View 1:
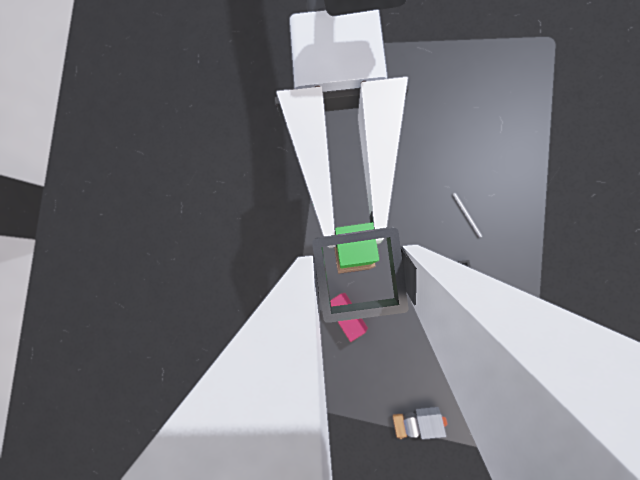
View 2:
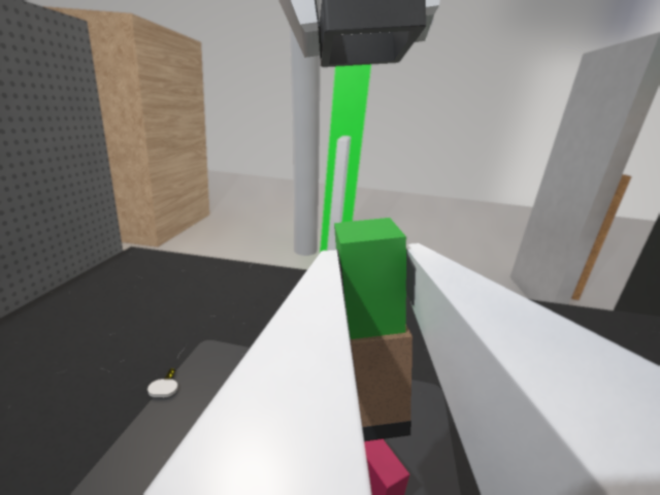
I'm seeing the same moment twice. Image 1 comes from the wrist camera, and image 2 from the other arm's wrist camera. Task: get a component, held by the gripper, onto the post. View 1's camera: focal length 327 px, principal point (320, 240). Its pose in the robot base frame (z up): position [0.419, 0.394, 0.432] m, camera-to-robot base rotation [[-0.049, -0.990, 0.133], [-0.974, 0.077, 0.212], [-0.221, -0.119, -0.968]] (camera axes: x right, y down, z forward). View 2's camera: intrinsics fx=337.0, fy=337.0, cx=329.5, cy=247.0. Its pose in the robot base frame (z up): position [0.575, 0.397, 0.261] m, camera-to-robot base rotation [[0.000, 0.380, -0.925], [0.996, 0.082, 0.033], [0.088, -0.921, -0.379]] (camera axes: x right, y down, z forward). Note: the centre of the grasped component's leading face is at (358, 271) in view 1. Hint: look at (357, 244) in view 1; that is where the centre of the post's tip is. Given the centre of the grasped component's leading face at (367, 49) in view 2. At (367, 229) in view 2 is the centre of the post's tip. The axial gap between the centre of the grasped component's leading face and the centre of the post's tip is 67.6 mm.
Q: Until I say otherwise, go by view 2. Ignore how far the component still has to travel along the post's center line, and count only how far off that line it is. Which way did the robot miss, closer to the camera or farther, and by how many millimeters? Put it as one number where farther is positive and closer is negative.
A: +20.5 mm
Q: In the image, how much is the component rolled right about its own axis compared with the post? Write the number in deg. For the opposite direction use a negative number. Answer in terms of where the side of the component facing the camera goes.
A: 0
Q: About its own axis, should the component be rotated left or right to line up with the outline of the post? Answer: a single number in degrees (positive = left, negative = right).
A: 0
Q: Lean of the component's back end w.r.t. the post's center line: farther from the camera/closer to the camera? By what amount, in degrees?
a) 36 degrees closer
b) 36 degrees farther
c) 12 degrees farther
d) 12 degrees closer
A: c
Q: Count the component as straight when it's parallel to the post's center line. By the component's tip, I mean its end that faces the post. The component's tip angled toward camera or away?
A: toward
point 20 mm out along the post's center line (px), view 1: (358, 240)
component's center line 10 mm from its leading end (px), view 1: (360, 275)
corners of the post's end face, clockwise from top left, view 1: (335, 228), (373, 222), (379, 260), (340, 265)
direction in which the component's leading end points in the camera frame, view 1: [0.04, -0.08, 1.00]
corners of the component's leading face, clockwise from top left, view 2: (324, 31), (427, 25), (399, 63), (320, 67)
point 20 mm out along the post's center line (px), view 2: (365, 181)
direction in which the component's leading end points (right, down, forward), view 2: [0.08, 0.98, 0.18]
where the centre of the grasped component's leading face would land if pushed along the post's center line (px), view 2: (372, 214)
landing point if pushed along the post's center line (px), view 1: (352, 274)
